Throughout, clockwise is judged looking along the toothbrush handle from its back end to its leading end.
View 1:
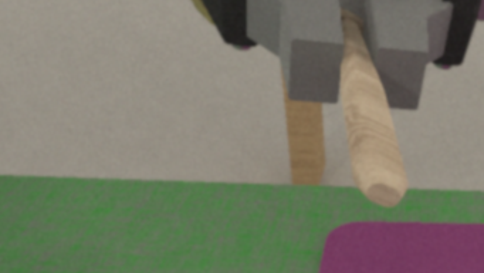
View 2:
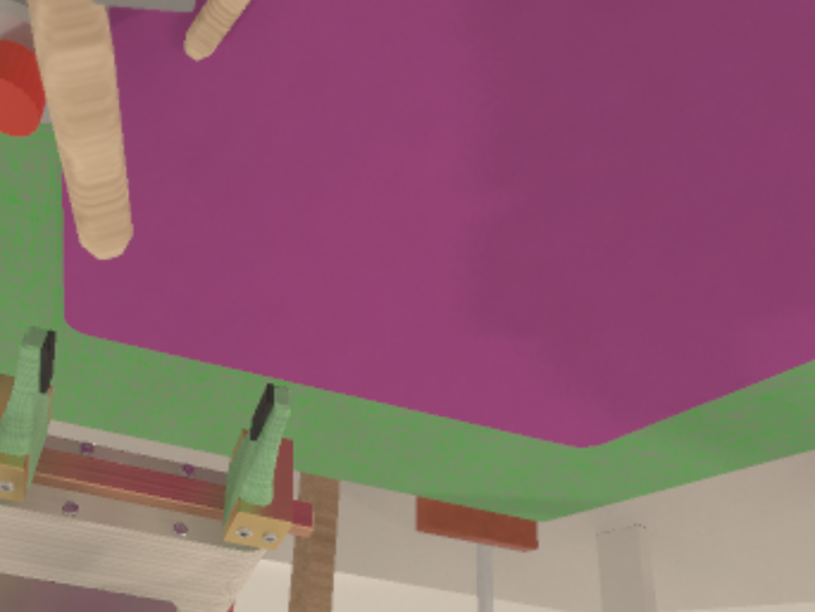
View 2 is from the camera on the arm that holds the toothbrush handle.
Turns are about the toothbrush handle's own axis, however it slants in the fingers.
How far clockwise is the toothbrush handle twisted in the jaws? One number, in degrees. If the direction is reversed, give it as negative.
-22
